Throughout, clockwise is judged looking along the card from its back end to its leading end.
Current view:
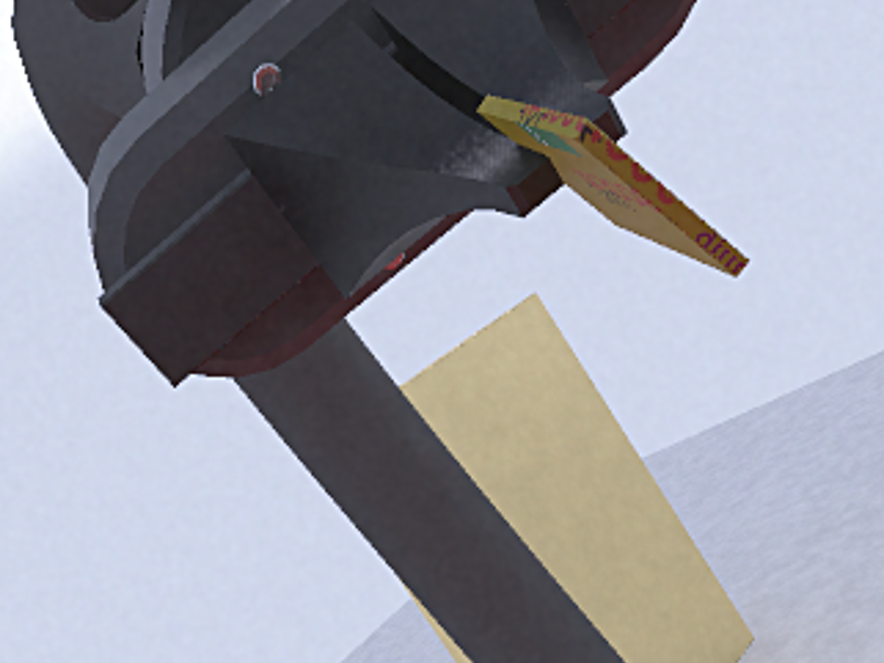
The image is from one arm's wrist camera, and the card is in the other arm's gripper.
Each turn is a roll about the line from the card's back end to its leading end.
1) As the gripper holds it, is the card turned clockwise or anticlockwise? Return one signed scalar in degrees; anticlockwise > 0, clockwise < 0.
-18
